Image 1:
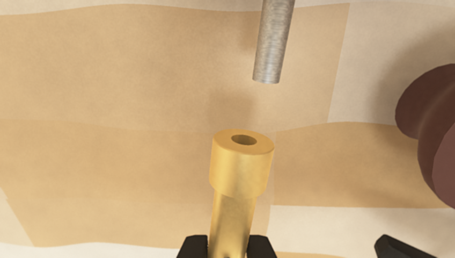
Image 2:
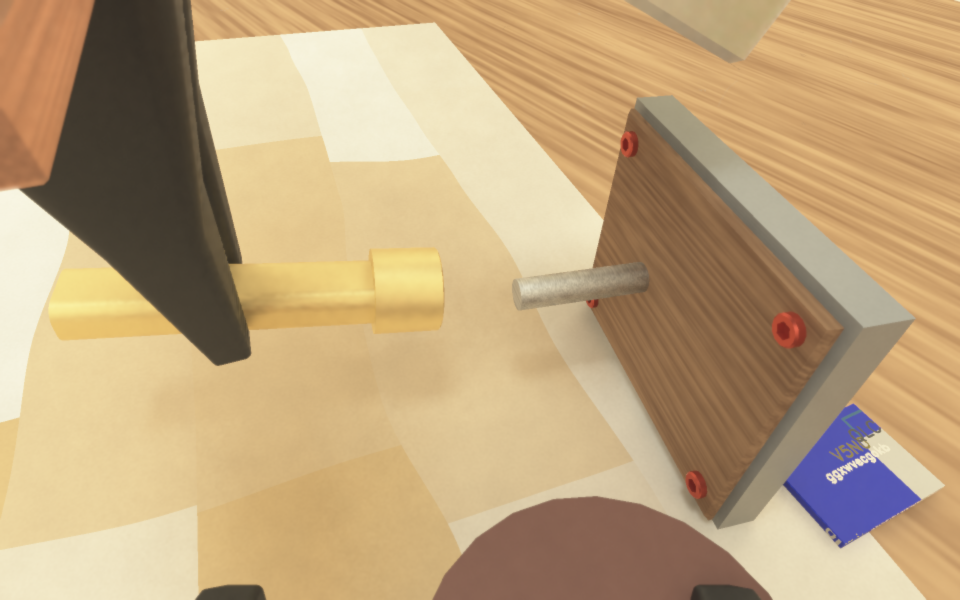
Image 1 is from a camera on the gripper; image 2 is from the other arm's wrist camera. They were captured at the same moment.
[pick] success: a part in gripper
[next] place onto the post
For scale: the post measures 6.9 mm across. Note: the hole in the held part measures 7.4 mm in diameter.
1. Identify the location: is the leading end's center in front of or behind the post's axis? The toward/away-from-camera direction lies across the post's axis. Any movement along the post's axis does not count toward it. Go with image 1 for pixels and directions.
In front
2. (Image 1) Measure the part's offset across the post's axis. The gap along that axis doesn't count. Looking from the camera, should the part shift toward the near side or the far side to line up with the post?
Far side
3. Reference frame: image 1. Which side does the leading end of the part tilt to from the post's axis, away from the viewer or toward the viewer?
Away
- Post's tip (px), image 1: (265, 80)
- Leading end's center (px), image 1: (244, 139)
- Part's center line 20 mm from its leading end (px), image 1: (234, 197)
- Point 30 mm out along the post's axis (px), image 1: (249, 174)
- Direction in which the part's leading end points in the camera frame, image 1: [0.12, -0.93, -0.35]
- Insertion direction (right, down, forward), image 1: [0.09, -0.89, -0.44]
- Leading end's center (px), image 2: (436, 288)
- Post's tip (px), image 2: (516, 294)
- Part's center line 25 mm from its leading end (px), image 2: (313, 293)
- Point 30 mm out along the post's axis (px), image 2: (376, 314)
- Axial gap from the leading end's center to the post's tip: 16.9 mm
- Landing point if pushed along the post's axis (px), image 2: (512, 278)
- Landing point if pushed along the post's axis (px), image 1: (252, 80)
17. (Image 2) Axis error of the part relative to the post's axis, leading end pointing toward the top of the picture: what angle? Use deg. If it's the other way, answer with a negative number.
-5.2
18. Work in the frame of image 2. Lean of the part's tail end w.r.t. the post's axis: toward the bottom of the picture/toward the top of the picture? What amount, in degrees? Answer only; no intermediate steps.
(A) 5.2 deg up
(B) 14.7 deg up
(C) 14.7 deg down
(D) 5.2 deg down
A
